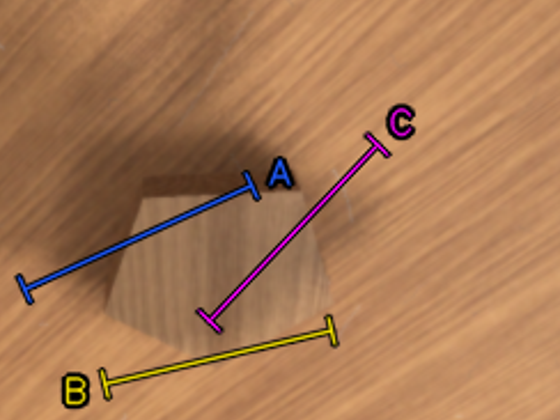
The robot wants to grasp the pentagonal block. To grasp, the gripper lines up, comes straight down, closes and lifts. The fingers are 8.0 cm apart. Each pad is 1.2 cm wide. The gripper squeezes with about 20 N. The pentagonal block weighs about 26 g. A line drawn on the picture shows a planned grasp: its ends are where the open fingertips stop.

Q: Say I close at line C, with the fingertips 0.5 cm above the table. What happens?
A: A finger hits the pentagonal block on the way in.
